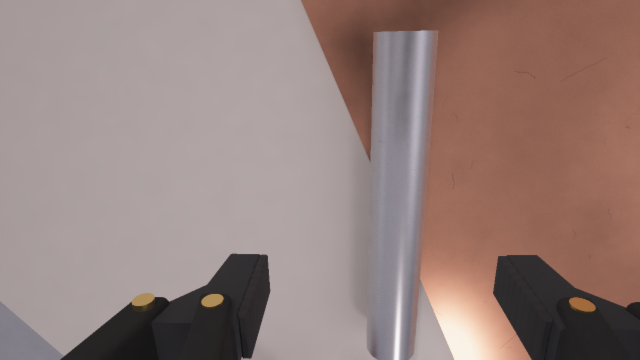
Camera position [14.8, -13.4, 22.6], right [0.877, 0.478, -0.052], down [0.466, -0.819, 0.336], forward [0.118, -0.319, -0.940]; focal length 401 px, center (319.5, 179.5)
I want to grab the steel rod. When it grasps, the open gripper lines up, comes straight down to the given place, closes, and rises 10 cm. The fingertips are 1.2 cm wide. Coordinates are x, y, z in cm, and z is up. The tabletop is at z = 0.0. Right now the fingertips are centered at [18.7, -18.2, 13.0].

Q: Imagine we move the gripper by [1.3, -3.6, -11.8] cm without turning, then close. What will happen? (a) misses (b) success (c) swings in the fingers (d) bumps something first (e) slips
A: d

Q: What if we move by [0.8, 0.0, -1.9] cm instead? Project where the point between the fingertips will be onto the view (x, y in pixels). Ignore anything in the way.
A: [395, 250]

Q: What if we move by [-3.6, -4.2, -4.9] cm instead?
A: [239, 245]
